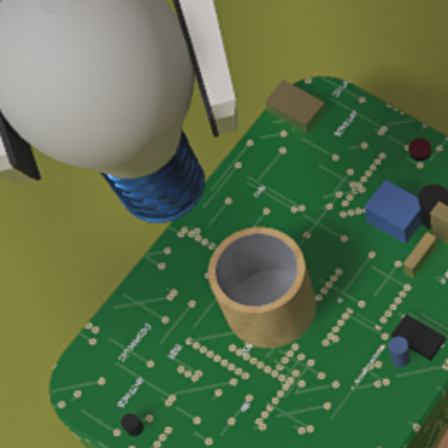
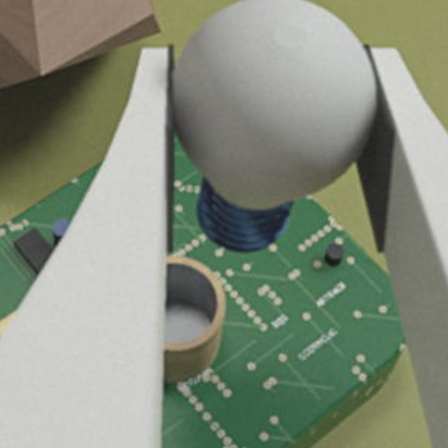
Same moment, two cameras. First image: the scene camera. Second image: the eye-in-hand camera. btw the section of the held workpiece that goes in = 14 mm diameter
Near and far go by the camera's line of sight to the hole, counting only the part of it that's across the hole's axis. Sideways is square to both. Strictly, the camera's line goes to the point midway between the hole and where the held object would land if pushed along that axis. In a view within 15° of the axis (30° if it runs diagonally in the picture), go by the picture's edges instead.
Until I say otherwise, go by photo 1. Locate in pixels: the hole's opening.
(256, 269)

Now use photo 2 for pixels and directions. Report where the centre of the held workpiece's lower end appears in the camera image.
(241, 214)

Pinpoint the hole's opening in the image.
(174, 302)

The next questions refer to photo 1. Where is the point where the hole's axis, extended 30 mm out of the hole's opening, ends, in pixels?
(221, 179)

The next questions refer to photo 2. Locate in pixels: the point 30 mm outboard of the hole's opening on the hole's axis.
(181, 217)

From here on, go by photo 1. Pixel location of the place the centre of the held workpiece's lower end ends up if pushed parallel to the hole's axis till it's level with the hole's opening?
(208, 281)

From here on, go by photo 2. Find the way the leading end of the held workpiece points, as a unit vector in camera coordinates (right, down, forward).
[-0.10, 0.55, 0.83]

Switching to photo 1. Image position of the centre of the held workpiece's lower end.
(163, 186)

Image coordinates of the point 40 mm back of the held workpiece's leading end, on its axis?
(63, 19)

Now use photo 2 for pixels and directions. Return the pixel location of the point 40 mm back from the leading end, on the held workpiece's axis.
(285, 52)

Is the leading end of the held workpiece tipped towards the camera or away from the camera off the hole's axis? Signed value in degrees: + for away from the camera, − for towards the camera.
-1

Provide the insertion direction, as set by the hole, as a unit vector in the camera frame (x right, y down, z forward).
[-0.04, 0.55, 0.83]

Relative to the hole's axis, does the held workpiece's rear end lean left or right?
Right

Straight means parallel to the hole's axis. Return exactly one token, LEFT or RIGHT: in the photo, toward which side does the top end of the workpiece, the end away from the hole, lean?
RIGHT

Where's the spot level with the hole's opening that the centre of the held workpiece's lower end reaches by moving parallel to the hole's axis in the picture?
(226, 304)

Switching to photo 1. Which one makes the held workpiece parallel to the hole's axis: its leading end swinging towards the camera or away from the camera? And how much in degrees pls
0°
